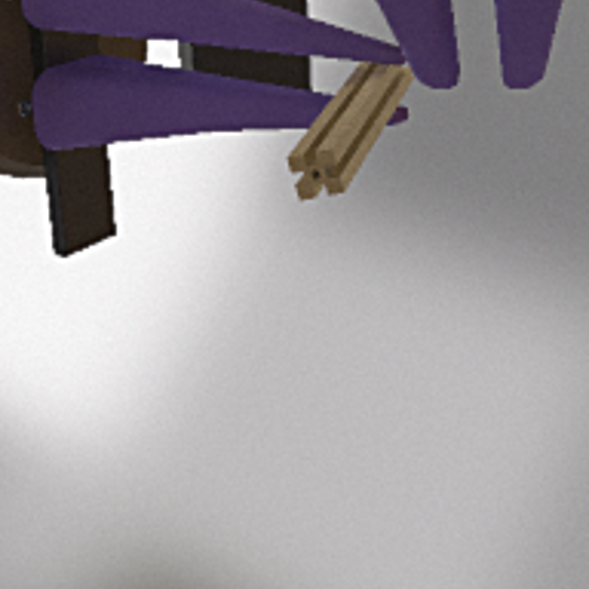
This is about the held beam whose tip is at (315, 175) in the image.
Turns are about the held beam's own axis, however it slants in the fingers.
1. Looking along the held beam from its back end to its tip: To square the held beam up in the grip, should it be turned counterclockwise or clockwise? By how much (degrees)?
12 degrees counterclockwise

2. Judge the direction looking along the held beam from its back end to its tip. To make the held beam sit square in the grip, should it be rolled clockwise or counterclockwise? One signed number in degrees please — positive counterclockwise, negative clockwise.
12

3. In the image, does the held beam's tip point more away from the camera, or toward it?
Toward
